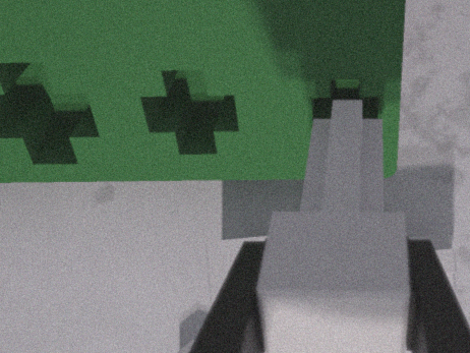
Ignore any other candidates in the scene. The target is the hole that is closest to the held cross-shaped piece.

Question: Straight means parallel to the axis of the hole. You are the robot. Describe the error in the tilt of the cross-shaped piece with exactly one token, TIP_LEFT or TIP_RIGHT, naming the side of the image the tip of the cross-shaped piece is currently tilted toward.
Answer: TIP_RIGHT
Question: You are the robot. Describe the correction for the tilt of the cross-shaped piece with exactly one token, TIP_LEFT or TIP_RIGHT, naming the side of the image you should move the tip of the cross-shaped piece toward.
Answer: TIP_LEFT
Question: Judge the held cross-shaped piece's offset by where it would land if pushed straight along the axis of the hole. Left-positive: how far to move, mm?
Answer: 1 mm
